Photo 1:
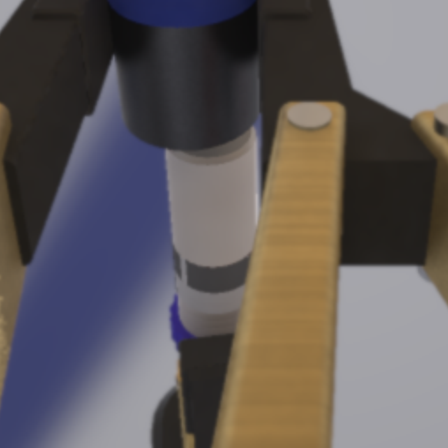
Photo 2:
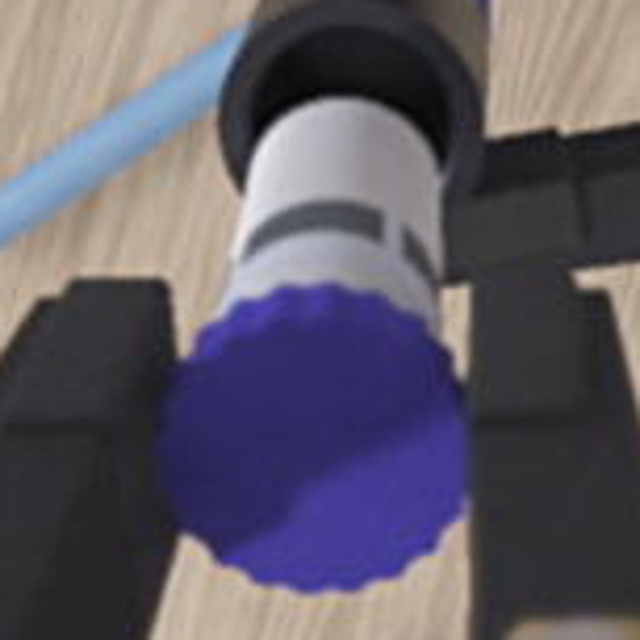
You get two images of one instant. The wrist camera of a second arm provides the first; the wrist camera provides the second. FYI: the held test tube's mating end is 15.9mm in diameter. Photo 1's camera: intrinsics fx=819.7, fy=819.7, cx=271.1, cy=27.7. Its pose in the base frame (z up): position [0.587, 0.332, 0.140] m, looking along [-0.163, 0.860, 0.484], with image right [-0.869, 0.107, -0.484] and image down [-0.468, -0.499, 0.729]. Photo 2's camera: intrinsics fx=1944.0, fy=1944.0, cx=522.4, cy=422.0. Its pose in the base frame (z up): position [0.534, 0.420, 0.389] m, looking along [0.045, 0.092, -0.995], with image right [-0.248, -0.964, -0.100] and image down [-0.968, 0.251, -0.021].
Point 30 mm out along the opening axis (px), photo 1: (199, 232)
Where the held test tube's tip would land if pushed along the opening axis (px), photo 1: (208, 103)
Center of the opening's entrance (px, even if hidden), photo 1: (191, 105)
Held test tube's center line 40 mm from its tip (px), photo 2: (323, 395)
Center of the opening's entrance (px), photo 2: (351, 130)
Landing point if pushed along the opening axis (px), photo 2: (351, 162)
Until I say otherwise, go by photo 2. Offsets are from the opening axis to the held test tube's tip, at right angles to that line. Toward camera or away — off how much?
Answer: 2.9 mm away from the camera.
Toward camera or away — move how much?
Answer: 2.9 mm toward the camera.
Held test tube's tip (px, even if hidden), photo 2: (345, 186)
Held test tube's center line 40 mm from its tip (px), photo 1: (218, 295)
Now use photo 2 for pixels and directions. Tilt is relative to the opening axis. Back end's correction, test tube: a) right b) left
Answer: b
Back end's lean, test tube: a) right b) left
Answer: a
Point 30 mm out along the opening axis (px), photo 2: (321, 263)
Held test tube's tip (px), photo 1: (210, 131)
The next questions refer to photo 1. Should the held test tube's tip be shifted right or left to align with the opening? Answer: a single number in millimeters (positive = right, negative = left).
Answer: -2.9
